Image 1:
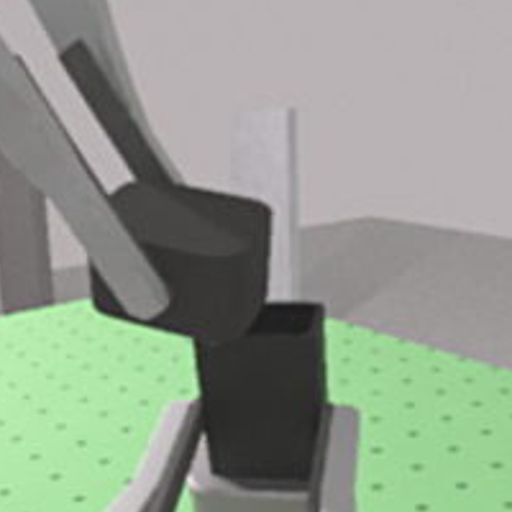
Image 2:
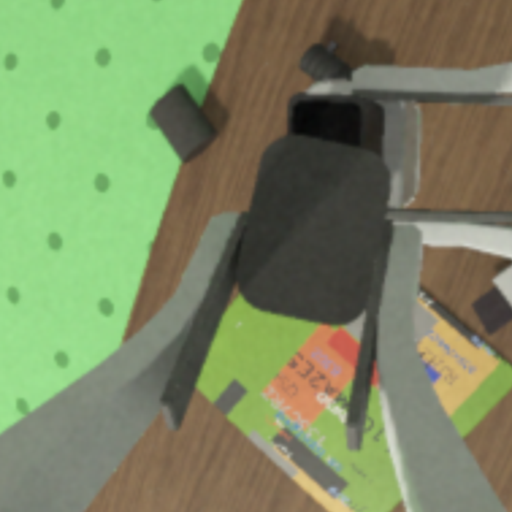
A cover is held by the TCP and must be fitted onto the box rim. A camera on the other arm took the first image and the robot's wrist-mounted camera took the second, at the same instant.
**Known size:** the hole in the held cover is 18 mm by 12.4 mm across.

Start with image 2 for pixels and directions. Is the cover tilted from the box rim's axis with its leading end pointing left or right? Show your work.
Leading end at [317, 232]
10 mm back along its center line: [314, 230]
If it were straight, that would be at [301, 241]
The difference has a component of 12.5 px right
At about 7.87 px/mm, that's 12.5 / 7.87 = 1.6 mm
Its tail end leans asin(1.6 / 10) = 9° that way, so its leading end points left
Final answer: left

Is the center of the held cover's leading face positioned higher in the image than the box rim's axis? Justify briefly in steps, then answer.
Leading end at [317, 232], box rim at [324, 153]
Gap along the axis ≈ 2.6 mm
Pushed straight on, it lands at [320, 230]
Its miss has a component of 76.7 px down in the image
Scale that way ≈ 7.18 px/mm
Offset = 76.7 / 7.18 = 10.7 mm
Final answer: no

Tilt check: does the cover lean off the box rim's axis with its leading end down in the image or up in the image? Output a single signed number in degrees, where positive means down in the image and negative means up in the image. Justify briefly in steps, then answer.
Leading end at [317, 232]
10 mm back along its center line: [314, 230]
If it were straight, that would be at [301, 241]
The difference has a component of 10.4 px up in the image
At about 7.97 px/mm, that's 10.4 / 7.97 = 1.3 mm
Its tail end leans asin(1.3 / 10) = 7° that way, so its leading end points down in the image
Final answer: 7

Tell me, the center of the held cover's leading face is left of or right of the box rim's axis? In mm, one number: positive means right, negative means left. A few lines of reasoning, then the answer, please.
Leading end at [317, 232], box rim at [324, 153]
Gap along the axis ≈ 2.6 mm
Pushed straight on, it lands at [320, 230]
Its miss has a component of 4.1 px left
Scale that way ≈ 7.06 px/mm
Offset = 4.1 / 7.06 = 0.6 mm
Final answer: -0.6

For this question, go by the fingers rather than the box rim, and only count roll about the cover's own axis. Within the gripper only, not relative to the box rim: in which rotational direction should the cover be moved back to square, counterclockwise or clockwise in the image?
Counterclockwise

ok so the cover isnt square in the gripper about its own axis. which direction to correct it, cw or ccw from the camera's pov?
ccw

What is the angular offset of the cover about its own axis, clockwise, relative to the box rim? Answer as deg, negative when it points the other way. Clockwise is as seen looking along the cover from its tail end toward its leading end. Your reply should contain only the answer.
9

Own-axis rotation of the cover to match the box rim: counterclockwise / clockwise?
counterclockwise
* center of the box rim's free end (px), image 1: [258, 317]
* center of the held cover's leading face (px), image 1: [180, 298]
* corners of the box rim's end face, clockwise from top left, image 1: [208, 300], [325, 301], [316, 337], [187, 334]
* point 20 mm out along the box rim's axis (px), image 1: [248, 171]
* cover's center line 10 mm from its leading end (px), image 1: [179, 233]
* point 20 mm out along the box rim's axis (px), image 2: [292, 156]
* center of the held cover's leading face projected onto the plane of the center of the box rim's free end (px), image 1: [182, 315]
